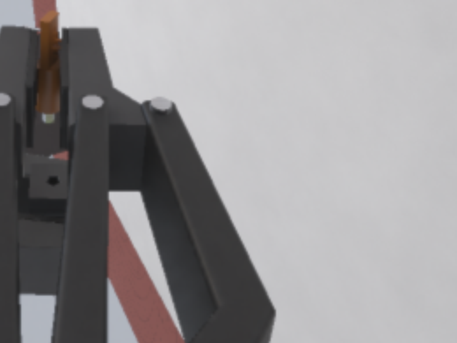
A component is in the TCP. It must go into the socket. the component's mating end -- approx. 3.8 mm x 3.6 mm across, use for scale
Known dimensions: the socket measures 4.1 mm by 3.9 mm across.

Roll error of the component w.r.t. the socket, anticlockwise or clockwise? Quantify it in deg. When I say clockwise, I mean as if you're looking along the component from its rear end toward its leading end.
Hard to tell from this view: somewhere between 33° clockwise and 12° anticlockwise. A closer look or another angle would help.

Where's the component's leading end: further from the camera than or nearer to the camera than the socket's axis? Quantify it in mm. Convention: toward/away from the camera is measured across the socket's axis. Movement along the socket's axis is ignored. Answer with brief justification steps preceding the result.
Leading end at (48, 119), socket at (53, 180)
Gap along the axis ≈ 20.7 mm
Pushed straight in, it lands at (48, 176)
Its miss has a component of 4.2 px further from the camera
Scale that way ≈ 2.39 px/mm
Offset = 4.2 / 2.39 = 1.8 mm
=> Further, 1.8 mm

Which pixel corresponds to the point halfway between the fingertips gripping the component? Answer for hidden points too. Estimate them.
(49, 54)

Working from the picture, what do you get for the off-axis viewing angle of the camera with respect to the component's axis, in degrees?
54°

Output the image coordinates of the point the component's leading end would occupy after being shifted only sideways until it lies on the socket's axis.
(54, 123)

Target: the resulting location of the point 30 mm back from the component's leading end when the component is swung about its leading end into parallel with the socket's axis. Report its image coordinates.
(49, 28)

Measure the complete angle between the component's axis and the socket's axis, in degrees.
1°
